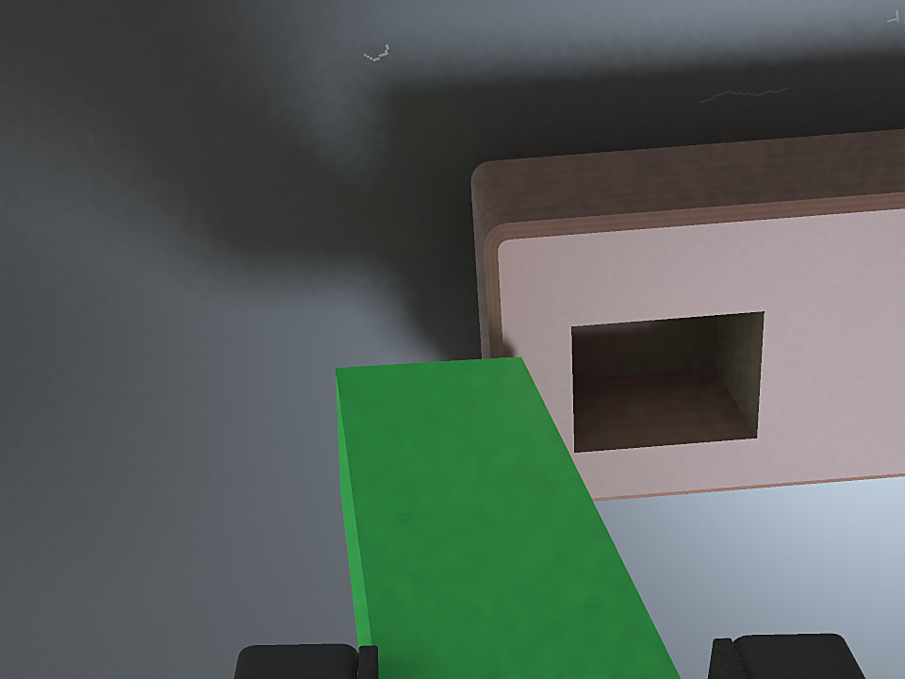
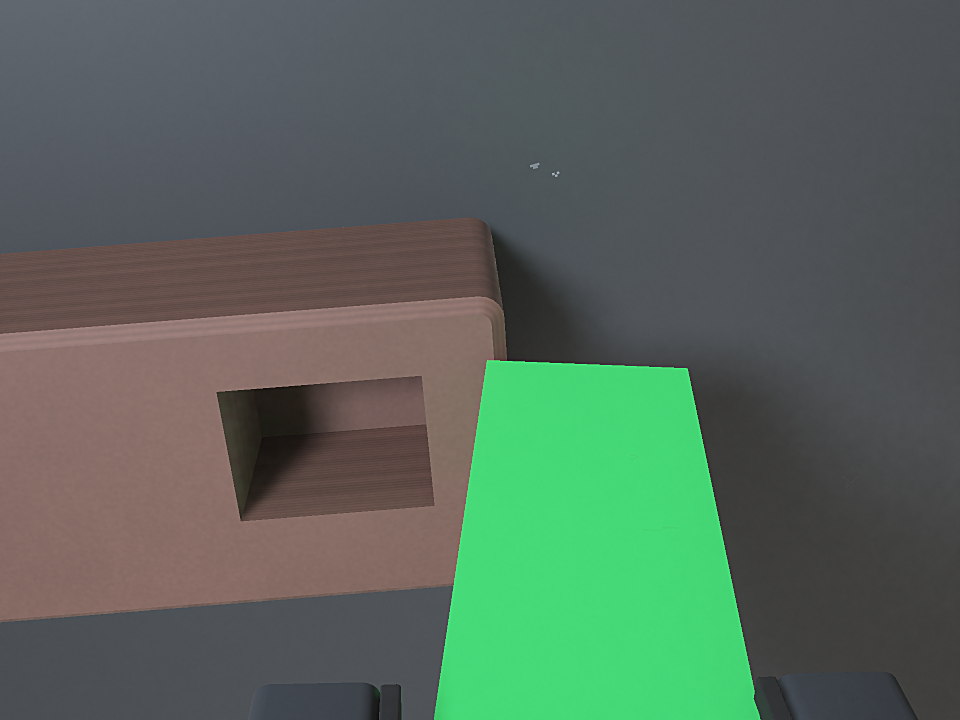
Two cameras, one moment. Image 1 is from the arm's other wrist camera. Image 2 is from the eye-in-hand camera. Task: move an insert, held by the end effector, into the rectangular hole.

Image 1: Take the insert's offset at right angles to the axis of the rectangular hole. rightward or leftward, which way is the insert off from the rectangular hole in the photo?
leftward
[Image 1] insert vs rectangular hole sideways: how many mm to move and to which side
31.2 mm, right
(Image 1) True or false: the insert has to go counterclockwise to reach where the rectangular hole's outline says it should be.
True.
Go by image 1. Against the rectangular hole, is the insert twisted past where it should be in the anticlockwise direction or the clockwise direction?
clockwise
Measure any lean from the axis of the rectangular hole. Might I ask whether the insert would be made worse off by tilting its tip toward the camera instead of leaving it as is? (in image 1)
Yes
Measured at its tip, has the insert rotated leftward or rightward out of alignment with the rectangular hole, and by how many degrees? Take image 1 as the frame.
Leftward, 6°
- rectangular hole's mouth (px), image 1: (666, 383)
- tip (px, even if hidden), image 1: (428, 418)
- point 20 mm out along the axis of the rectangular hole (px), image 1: (705, 463)
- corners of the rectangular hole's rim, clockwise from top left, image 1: (571, 326), (764, 311), (757, 438), (574, 452)
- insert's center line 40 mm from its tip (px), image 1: (483, 615)
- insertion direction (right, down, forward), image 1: [-0.04, -0.42, 0.91]
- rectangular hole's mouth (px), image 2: (328, 450)
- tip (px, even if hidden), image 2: (583, 424)
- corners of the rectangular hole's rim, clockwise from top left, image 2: (216, 391), (421, 375), (434, 505), (240, 521)
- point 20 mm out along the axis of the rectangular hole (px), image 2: (314, 544)
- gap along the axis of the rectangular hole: 1.4 mm
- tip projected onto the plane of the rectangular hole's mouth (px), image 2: (581, 418)
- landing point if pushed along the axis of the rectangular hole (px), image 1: (428, 413)
